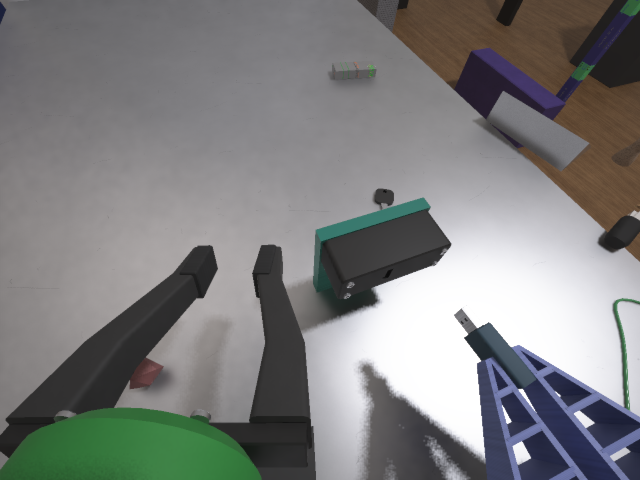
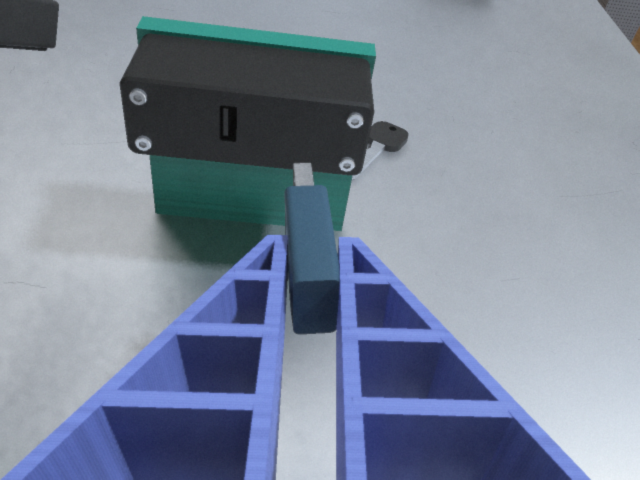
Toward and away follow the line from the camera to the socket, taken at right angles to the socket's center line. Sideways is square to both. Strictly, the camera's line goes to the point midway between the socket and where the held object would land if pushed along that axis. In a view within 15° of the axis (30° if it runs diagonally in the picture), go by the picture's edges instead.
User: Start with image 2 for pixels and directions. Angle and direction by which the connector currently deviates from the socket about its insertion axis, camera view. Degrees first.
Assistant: 5° counterclockwise
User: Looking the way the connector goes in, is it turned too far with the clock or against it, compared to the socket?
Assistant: Against it
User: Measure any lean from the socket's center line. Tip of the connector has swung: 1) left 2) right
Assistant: 1
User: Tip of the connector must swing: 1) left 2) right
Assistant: 2
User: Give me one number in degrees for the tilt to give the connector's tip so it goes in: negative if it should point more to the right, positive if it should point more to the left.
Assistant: -6°
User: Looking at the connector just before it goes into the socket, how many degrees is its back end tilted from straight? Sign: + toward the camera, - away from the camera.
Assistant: +2°
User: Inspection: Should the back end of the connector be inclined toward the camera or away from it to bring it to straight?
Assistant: The back end should be inclined 2° away from the camera.
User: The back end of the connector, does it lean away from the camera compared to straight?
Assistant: No
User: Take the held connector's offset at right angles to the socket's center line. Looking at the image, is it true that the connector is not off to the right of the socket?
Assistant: No
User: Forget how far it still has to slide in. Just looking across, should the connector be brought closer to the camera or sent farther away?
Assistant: farther away
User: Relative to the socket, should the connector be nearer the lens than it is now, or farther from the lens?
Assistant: Farther
